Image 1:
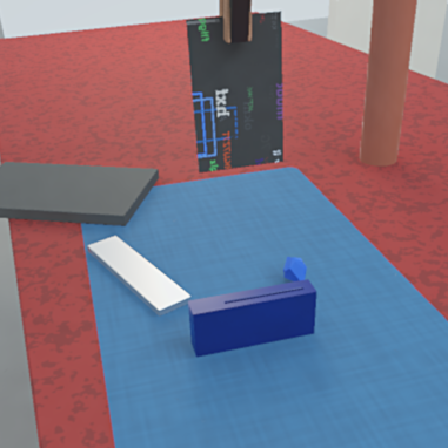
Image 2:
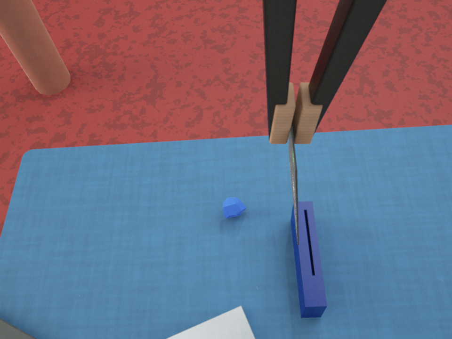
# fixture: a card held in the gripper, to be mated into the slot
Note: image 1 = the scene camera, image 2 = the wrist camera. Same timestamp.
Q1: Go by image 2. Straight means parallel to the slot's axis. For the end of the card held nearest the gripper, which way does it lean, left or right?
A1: left
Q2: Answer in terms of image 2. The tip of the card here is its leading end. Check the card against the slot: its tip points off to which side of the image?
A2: Right
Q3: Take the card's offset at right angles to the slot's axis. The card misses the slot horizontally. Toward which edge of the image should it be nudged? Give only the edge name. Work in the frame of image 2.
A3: right
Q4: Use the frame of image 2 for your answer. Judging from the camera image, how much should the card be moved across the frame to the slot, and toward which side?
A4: 15.7 mm toward the right
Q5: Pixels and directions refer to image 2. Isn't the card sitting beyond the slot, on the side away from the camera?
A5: No
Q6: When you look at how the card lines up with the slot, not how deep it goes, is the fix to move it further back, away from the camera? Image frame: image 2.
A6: Yes
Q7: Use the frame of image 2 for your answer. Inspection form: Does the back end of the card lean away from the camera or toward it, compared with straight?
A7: The back end leans 2° toward the camera.
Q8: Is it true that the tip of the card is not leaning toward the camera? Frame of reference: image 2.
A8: Yes
